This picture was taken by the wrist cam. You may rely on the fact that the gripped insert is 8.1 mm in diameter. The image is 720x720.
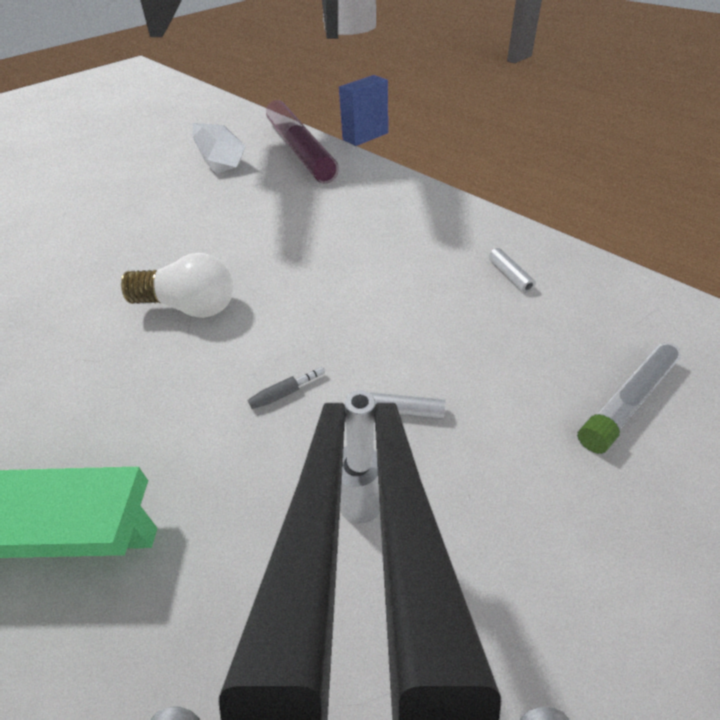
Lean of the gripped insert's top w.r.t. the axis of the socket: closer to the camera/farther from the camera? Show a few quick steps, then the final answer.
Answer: Leading end at (360, 460)
30 mm back along its center line: (360, 403)
If it were straight, that would be at (354, 399)
The difference has a component of 4.2 px closer to the camera
At about 2.92 px/mm, that's 4.2 / 2.92 = 1.4 mm
Its top leans asin(1.4 / 30) = 3° that way, so its leading end points farther from the camera
=> closer
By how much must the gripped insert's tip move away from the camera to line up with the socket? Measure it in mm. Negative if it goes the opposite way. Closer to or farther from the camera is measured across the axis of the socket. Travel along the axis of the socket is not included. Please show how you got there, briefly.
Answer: Leading end at (360, 460), socket at (356, 464)
Gap along the axis ≈ 5.7 mm
Pushed straight in, it lands at (360, 469)
Its miss has a component of 5.4 px closer to the camera
Scale that way ≈ 2.71 px/mm
Offset = 5.4 / 2.71 = 2.0 mm
=> 2.0
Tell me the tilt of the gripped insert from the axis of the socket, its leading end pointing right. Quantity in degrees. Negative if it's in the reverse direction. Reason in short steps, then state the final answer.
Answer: Leading end at (360, 460)
30 mm back along its center line: (360, 403)
If it were straight, that would be at (354, 399)
The difference has a component of 4.7 px right
At about 3.73 px/mm, that's 4.7 / 3.73 = 1.3 mm
Its top leans asin(1.3 / 30) = 2° that way, so its leading end points left
=> -2
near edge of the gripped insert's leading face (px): (361, 471)
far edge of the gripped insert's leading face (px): (358, 448)
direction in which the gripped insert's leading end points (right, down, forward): [0.00, 0.65, 0.76]
